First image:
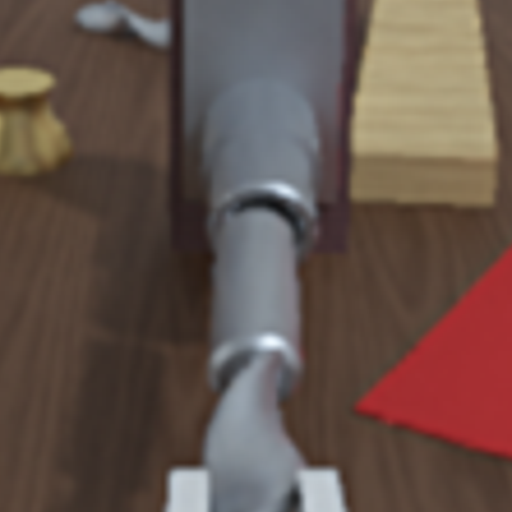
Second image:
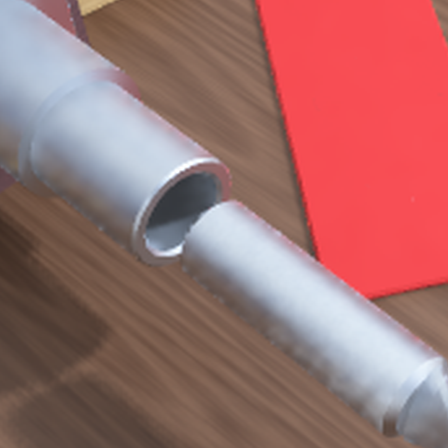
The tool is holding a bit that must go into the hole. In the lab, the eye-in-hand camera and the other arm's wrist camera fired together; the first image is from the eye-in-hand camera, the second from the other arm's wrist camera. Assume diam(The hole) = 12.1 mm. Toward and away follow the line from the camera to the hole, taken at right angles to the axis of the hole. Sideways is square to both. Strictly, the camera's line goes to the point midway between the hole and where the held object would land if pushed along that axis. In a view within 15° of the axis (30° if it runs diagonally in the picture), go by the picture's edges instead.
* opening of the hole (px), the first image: (262, 234)
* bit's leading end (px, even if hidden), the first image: (255, 239)
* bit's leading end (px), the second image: (208, 233)
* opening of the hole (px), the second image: (184, 214)
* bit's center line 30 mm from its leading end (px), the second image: (374, 365)
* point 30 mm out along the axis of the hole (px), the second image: (344, 338)
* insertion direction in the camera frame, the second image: [-0.75, -0.48, 0.46]
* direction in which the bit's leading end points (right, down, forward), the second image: [-0.74, -0.48, 0.46]
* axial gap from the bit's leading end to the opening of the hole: 6.7 mm
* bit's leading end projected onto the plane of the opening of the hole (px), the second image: (175, 207)
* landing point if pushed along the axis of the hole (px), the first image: (255, 220)
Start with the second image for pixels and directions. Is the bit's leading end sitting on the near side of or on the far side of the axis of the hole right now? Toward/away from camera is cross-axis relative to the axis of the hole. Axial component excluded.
near side
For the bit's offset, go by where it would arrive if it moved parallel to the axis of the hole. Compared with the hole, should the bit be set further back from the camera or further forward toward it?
Further back
